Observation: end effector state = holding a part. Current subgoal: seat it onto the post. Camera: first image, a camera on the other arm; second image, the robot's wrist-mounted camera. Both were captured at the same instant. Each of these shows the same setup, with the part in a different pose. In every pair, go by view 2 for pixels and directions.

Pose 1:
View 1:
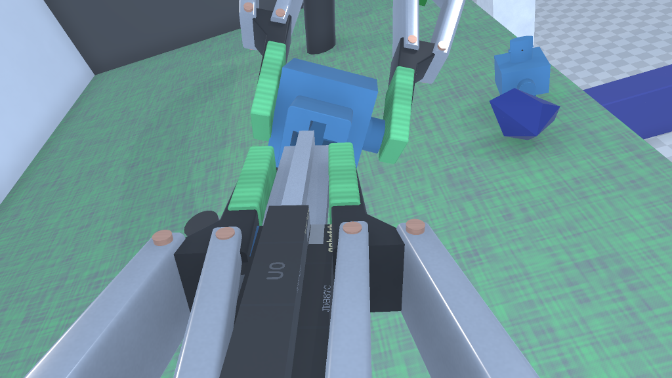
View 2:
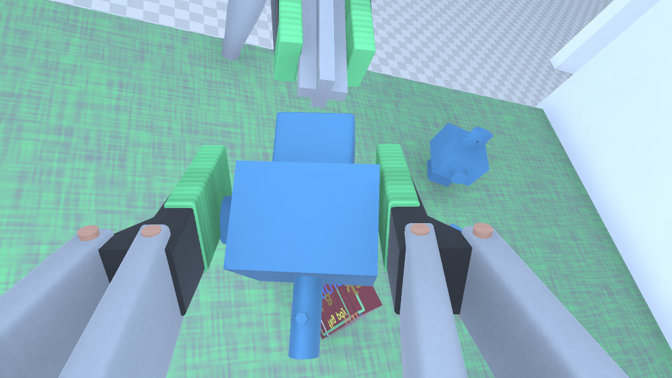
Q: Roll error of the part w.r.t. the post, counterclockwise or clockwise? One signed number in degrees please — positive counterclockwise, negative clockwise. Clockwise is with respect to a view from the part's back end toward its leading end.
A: 16

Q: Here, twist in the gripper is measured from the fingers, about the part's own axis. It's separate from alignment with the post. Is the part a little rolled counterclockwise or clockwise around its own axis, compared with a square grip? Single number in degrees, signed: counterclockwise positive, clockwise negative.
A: 3

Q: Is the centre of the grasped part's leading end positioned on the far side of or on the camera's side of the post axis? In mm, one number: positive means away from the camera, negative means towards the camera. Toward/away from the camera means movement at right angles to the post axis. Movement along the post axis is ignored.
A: 2
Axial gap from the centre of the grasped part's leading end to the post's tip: 13 mm

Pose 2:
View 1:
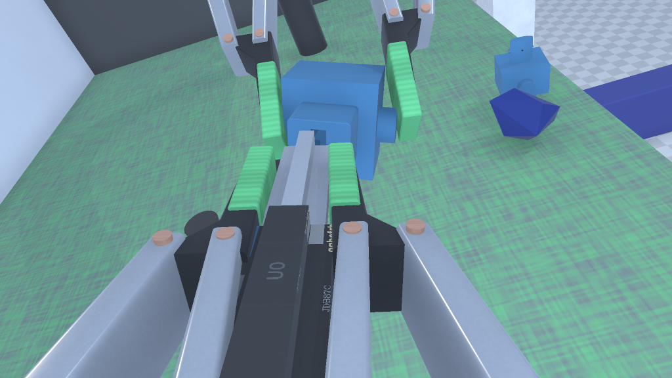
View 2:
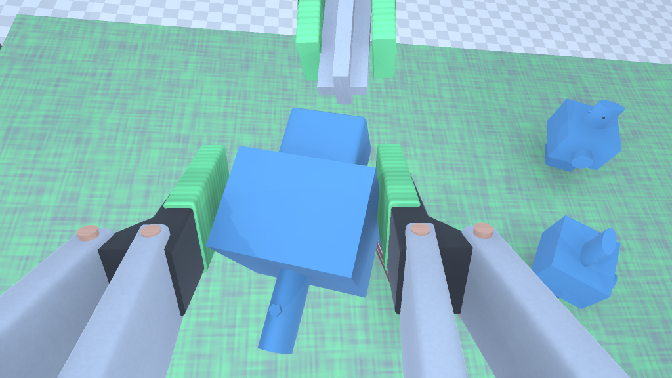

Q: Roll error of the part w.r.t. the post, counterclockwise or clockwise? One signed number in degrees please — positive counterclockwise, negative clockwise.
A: 3

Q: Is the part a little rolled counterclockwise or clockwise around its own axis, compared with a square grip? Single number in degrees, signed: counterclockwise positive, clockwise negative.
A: 9

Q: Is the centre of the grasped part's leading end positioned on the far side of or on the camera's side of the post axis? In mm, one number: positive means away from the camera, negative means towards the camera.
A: 6
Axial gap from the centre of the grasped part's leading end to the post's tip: 13 mm

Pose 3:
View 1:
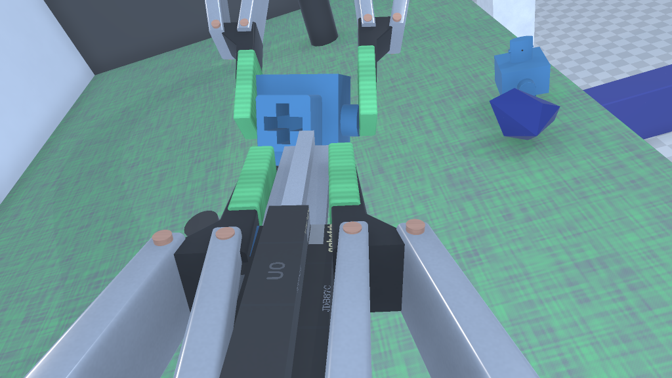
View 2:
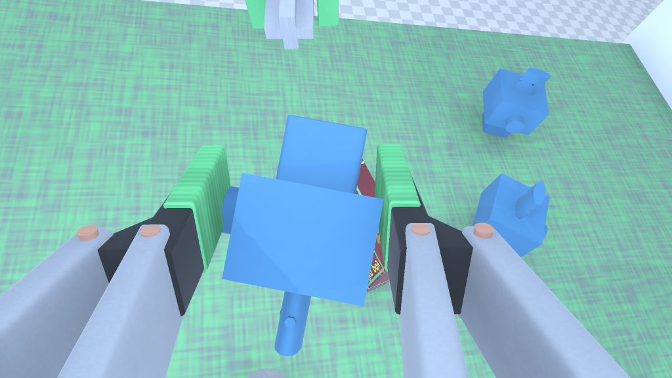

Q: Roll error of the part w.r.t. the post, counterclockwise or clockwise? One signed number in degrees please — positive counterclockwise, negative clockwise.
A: 0

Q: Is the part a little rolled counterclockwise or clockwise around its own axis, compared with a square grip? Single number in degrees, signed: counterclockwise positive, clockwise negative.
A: 2

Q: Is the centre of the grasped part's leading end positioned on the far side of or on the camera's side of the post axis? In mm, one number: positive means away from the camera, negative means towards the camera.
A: 2
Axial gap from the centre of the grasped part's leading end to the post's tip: 38 mm

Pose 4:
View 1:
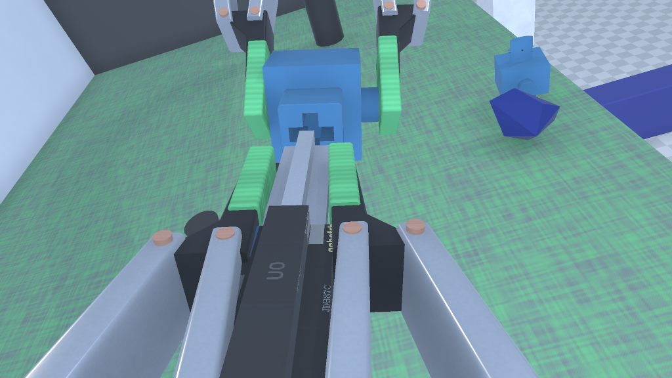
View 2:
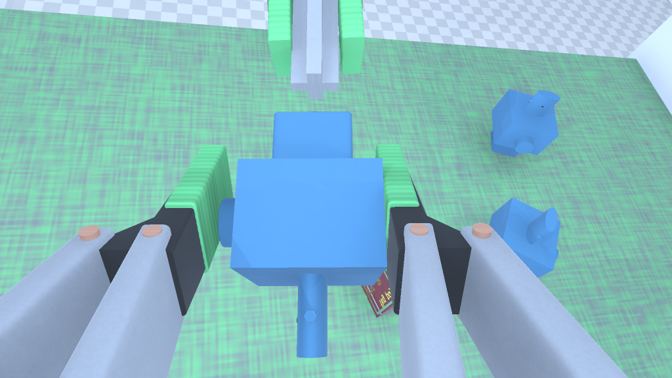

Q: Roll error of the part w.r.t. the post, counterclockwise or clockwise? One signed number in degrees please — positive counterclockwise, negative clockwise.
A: 0

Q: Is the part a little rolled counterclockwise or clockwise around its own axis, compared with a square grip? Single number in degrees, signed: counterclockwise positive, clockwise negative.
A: 0

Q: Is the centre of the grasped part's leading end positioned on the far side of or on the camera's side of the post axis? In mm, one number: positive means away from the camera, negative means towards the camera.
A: 0
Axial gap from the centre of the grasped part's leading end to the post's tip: 18 mm
